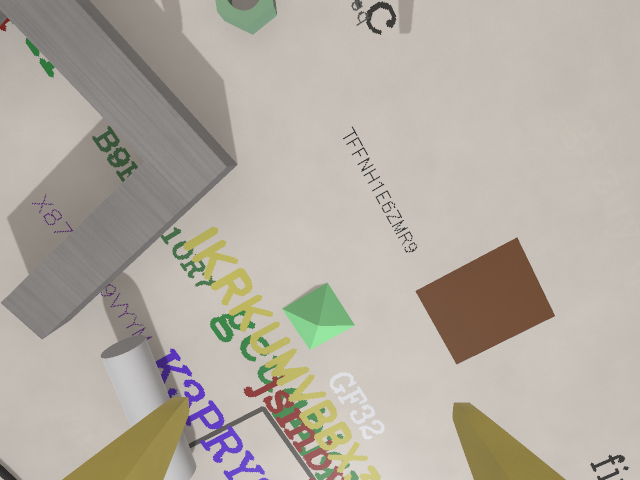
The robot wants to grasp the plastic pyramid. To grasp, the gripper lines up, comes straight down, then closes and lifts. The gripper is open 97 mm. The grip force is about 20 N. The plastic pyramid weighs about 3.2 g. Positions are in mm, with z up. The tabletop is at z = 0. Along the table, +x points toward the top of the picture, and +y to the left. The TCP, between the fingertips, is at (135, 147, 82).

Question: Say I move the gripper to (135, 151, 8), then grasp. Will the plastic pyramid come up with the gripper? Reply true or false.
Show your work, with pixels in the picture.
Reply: Open fingertips: (227, 318) and (402, 321)
Their height above the table: 8 mm
Way in: clear.
The fingers overlap it by 3 mm from their tips.
They meet a corner or a slope.
That's too steep for friction to hold.
Answer: false
